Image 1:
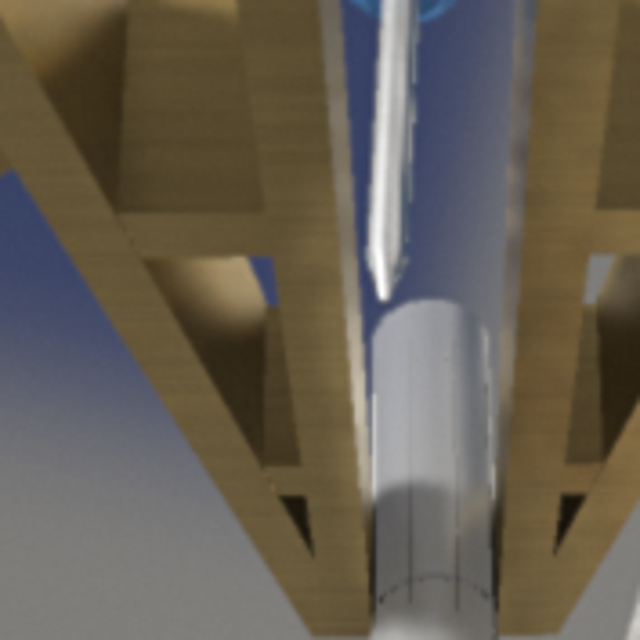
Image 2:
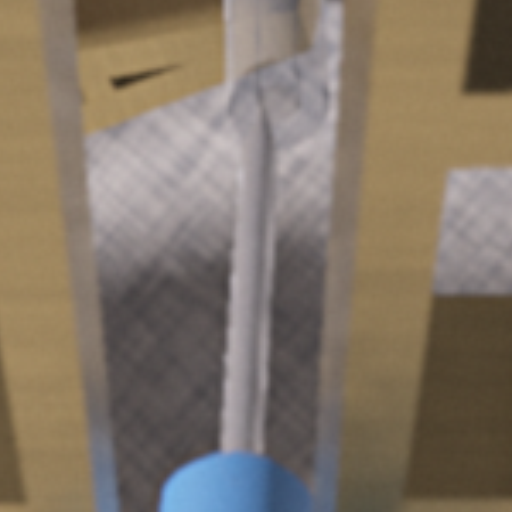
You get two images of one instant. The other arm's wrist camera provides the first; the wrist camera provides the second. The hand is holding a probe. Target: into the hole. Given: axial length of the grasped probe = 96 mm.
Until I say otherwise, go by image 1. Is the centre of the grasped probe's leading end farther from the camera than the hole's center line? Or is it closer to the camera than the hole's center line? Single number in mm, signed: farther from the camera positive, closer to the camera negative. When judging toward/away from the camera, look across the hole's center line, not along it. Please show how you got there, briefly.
Image 1: tip at (384, 302), hole at (430, 344)
Image 2: tip at (262, 108), hole at (278, 105)
Let g be the gap along the axis, d the offset away from image 1's camera, and s the offset to the right in image 1
s ≈ -3.4 mm
In image 1 it looks 3.1 mm out along the axis: 0.67 g - 0.74 d - 0.01 s = 3.1
In image 2 it looks -1.3 mm across the axis (right is positive): 0.96 d + 0.29 s = -1.3
Solving: g = 4.2 mm, d = -0.3 mm
So: -0.3
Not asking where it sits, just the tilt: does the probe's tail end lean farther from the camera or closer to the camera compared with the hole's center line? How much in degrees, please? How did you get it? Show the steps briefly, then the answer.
Tip at (384, 302)
30 mm back along its center line: (398, 29)
If it were straight, that would be at (385, 55)
The difference has a component of 27.9 px closer to the camera
At about 10.8 px/mm, that's 27.9 / 10.8 = 2.6 mm
Its tail end leans asin(2.6 / 30) = 5° that way, so its tip points farther from the camera
So: 5 degrees closer
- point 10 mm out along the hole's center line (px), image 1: (429, 253)
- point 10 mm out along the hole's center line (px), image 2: (281, 195)
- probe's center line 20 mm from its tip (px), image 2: (250, 311)
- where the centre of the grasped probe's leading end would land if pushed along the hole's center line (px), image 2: (261, 71)
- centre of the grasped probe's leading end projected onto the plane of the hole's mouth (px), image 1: (384, 340)
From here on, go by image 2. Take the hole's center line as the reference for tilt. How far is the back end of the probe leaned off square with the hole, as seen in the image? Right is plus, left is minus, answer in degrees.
-4°
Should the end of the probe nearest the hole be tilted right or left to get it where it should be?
left
